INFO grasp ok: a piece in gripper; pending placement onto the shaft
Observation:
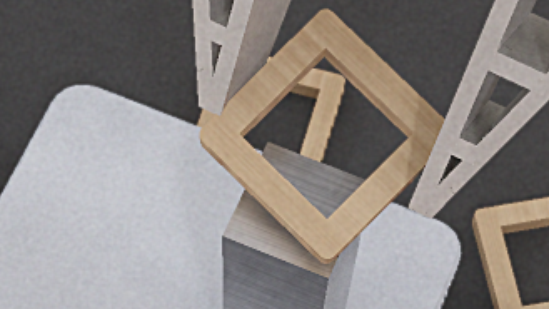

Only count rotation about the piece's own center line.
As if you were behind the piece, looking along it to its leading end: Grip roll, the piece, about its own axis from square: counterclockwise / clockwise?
Clockwise
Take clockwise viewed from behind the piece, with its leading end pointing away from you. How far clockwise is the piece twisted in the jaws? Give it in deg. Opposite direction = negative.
17
